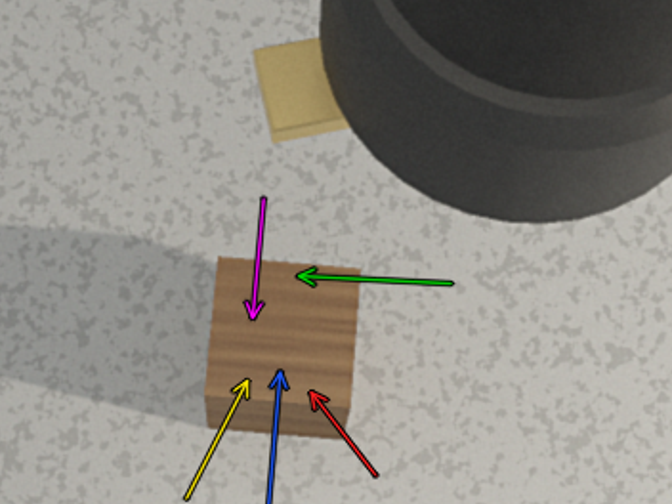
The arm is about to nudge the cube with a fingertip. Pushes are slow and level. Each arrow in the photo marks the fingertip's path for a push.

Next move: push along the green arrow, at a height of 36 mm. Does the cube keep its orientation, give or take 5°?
No
